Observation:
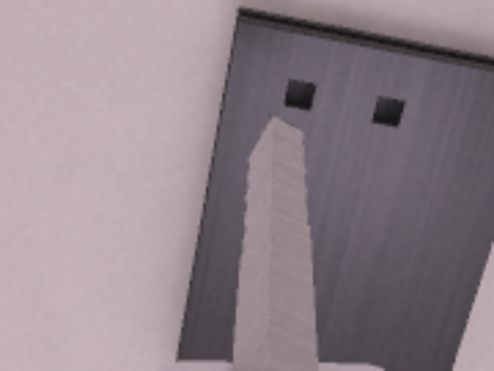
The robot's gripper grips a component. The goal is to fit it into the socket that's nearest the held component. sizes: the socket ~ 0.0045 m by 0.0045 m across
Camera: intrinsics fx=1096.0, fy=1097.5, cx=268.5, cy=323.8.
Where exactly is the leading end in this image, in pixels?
(276, 130)
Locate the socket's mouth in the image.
(300, 95)
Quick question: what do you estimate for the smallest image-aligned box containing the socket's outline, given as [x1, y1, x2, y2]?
[284, 79, 315, 110]
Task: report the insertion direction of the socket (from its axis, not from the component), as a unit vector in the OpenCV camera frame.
[0.01, -0.48, 0.88]
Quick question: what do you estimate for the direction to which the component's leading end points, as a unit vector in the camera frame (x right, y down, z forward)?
[0.01, -0.48, 0.88]
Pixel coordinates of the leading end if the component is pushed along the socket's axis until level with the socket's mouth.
(276, 78)
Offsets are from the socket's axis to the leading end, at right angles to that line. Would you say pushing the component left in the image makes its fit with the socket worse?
Yes
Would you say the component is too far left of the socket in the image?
Yes
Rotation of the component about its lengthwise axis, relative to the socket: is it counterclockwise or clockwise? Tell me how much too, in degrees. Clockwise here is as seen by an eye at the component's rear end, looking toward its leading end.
Unclear from this view: somewhere between 41 degrees clockwise and 12 degrees clockwise. A closer look or another angle would help.
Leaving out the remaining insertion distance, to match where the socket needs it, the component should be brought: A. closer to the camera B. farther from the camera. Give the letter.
B
